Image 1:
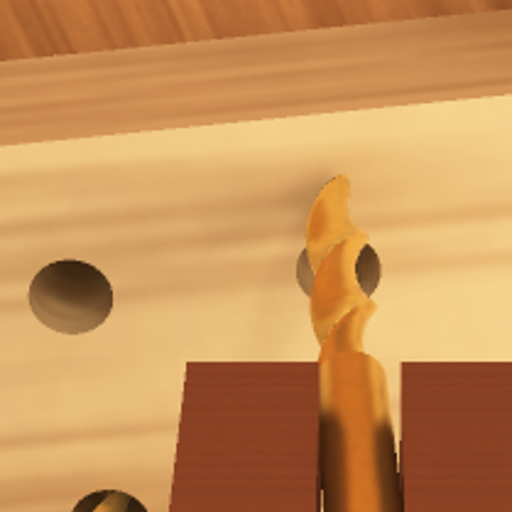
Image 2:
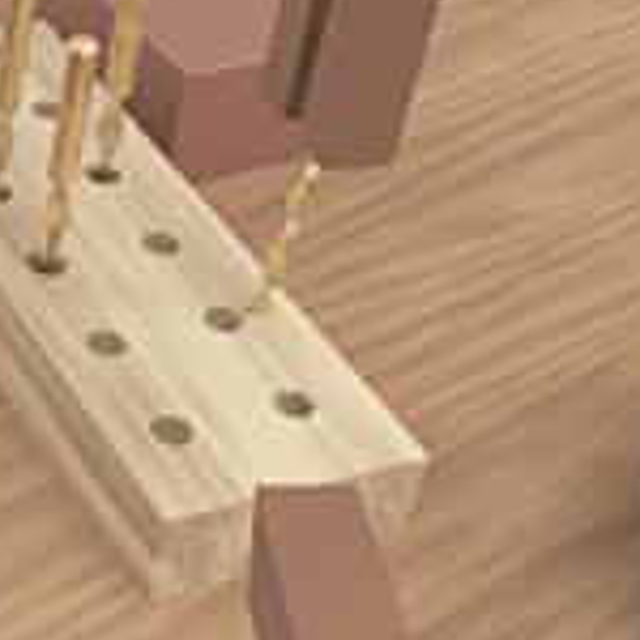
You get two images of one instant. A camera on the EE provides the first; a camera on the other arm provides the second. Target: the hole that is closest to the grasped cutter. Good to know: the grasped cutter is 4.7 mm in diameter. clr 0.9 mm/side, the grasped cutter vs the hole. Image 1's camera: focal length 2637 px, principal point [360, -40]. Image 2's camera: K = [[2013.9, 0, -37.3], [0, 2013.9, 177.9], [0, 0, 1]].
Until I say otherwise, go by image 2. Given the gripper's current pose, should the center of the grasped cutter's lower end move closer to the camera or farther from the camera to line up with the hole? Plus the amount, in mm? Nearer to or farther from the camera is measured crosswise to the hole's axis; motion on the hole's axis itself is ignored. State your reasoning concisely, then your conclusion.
Image 2: leading end at [258, 312], hole at [223, 320]
Image 1: leading end at [334, 201], hole at [338, 270]
Let g be the gap along the axis, d the offset away from image 2's camera, and s the offset to the right in image 2
s ≈ 5.0 mm
In image 2 it looks 2.4 mm out along the axis: 0.8 g + 0.59 d - 0.01 s = 2.4
In image 1 it looks -0.4 mm across the axis (right is positive): -0.85 d + 0.52 s = -0.4
Solving: g = 0.5 mm, d = 3.5 mm
Answer: 3.5 mm closer

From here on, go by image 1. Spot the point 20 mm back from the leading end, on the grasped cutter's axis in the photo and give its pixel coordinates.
[344, 313]

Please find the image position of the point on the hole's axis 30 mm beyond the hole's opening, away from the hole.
[335, 490]

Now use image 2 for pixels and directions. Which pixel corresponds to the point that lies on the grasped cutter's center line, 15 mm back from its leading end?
[286, 238]

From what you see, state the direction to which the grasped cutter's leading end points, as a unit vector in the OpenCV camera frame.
[-0.21, 0.80, 0.56]

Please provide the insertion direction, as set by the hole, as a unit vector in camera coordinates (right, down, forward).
[-0.11, 0.82, 0.56]

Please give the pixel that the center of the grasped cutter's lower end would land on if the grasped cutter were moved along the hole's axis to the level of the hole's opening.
[257, 314]

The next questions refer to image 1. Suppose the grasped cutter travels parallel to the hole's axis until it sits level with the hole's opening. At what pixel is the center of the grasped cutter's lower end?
[334, 199]
